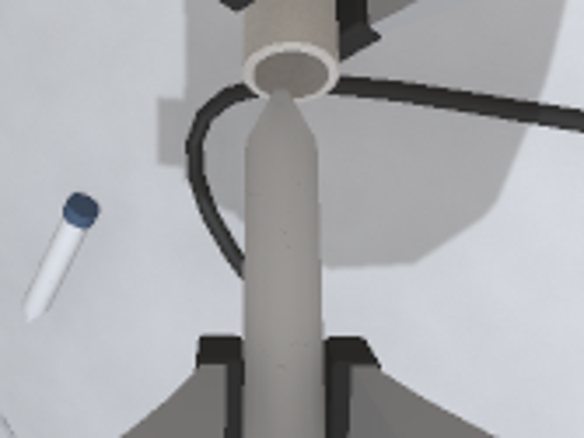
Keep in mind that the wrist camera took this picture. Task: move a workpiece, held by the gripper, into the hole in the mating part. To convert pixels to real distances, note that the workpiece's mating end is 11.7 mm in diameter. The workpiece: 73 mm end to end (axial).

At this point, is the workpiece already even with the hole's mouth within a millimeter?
Yes
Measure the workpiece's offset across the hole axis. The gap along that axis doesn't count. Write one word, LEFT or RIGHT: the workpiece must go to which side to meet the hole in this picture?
RIGHT
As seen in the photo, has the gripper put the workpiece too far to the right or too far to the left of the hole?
It has put it too far to the left.
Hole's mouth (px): [291, 75]
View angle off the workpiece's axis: 52.8 degrees
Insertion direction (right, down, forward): [-0.01, -0.84, 0.55]
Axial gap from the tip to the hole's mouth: 0.6 mm
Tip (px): [280, 93]
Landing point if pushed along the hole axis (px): [280, 91]
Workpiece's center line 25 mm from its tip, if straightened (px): [282, 221]
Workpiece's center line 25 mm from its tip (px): [282, 222]
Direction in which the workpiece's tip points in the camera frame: [0.00, -0.84, 0.54]
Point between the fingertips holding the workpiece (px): [281, 380]
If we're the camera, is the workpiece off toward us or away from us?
away from us
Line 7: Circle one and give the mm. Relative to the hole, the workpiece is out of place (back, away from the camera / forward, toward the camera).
Back, away from the camera, 4.2 mm
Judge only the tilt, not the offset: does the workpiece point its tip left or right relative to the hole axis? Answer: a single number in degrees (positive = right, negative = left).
+0.1
